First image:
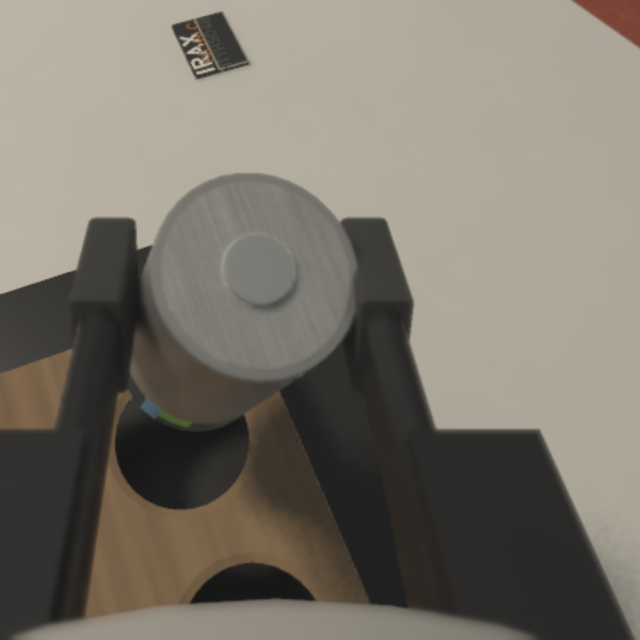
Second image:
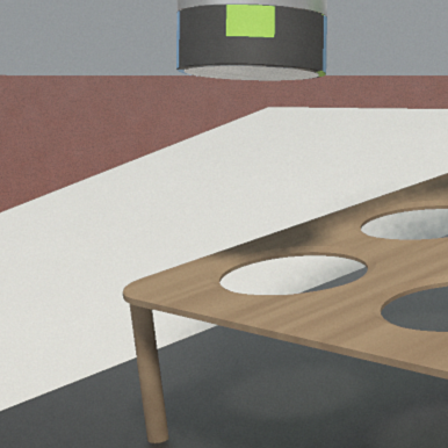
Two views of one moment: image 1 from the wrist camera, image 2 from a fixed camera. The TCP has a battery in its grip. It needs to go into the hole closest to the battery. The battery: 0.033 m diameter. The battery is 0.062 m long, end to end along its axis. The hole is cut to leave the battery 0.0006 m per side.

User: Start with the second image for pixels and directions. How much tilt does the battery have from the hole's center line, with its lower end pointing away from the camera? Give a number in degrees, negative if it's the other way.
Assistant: -14.2

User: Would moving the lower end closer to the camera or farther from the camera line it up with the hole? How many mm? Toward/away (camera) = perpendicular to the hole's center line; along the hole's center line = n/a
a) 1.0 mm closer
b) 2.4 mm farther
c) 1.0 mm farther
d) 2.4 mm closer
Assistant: d

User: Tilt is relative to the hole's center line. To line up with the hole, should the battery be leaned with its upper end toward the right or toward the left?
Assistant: Its upper end should be leaned toward the left.

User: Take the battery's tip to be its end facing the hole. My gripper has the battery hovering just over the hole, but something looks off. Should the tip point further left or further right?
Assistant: Further right.

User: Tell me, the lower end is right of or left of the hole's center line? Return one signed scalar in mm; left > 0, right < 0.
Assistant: 5.1
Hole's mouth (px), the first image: (181, 437)
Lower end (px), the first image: (194, 350)
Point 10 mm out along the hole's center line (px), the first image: (180, 423)
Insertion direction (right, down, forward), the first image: [0.00, 0.62, 0.79]
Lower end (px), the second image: (251, 73)
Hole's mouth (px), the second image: (293, 269)
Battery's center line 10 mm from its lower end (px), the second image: (252, 27)
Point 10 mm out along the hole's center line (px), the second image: (289, 227)
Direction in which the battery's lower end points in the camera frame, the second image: [-0.02, 1.00, 0.06]
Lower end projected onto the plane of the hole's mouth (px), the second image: (271, 268)
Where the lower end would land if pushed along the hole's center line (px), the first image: (198, 422)

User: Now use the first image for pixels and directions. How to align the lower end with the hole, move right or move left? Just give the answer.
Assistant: Left

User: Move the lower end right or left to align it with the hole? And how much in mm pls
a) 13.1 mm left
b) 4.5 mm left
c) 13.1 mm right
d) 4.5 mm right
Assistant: b

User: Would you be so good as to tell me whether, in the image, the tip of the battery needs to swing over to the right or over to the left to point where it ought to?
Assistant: It needs to swing 9.3° over to the right.

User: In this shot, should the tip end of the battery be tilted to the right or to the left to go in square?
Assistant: It should be tilted to the right.
